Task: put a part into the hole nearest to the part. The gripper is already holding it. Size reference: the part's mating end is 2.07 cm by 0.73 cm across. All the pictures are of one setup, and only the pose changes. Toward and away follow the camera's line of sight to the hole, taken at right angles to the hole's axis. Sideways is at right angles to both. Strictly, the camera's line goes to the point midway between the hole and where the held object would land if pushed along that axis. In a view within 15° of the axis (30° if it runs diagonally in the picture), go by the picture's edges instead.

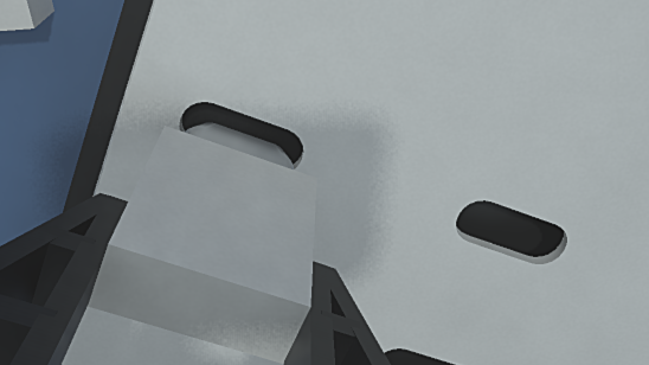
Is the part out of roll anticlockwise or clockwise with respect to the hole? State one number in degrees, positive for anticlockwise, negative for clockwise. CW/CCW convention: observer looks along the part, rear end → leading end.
0.0

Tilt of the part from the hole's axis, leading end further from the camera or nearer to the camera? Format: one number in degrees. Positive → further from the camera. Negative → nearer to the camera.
0.0
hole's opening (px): (241, 139)

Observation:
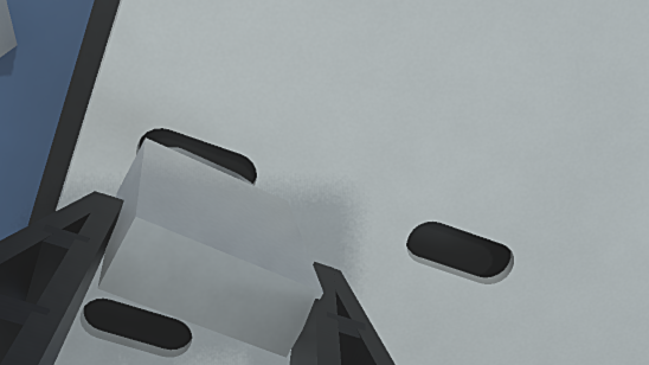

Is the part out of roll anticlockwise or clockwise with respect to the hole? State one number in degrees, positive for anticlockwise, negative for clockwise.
-8.4

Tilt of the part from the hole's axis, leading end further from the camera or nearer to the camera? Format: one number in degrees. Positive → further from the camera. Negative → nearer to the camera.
8.6
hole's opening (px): (197, 164)

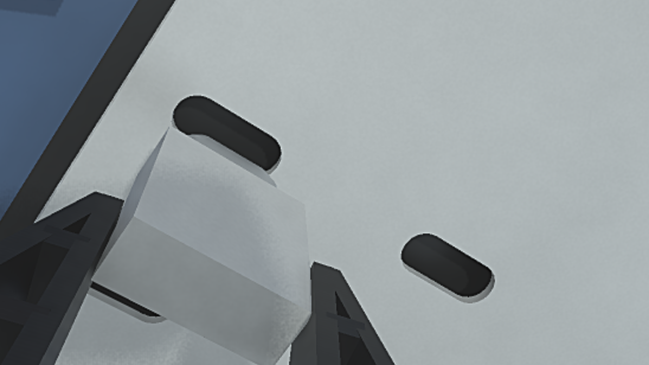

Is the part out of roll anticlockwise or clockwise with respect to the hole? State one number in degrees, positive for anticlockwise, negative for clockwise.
0.0

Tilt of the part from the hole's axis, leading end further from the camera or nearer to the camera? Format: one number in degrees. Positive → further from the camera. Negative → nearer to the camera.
0.0
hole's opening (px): (227, 137)
